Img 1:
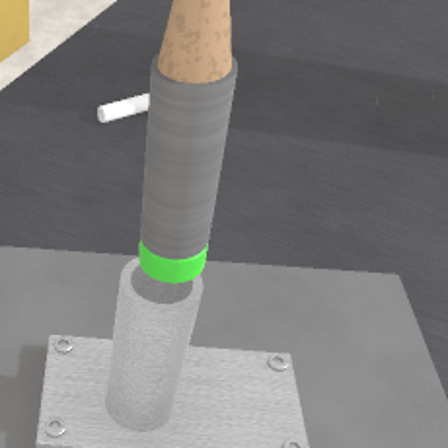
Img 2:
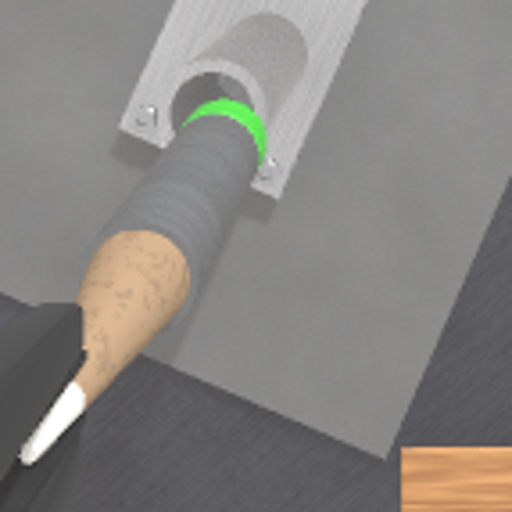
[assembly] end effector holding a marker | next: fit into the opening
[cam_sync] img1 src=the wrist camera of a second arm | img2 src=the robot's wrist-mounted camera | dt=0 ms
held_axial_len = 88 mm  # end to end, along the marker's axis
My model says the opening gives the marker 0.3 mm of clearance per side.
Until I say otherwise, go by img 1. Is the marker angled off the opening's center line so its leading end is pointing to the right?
yes
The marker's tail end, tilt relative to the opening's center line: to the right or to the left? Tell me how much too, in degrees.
3° left
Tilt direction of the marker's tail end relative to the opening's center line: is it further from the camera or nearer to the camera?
nearer
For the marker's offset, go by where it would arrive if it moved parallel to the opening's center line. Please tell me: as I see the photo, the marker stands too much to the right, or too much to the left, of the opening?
Too much to the right
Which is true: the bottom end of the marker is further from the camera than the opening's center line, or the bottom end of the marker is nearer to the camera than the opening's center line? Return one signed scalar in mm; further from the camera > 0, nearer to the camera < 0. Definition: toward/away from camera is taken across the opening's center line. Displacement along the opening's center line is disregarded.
-5.4
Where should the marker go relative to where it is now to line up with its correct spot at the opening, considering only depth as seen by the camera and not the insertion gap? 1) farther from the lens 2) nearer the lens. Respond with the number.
1
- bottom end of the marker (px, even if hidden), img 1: x=171, y=262
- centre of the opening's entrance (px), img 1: x=161, y=281
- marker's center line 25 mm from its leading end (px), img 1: x=180, y=181
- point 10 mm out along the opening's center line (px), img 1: x=166, y=253
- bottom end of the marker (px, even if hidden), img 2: x=225, y=140
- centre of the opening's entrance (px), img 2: x=212, y=114
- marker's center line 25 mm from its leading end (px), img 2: x=190, y=195
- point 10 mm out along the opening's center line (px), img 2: x=199, y=127
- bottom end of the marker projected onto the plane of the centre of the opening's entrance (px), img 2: x=239, y=122
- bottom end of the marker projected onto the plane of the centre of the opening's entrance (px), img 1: x=164, y=296
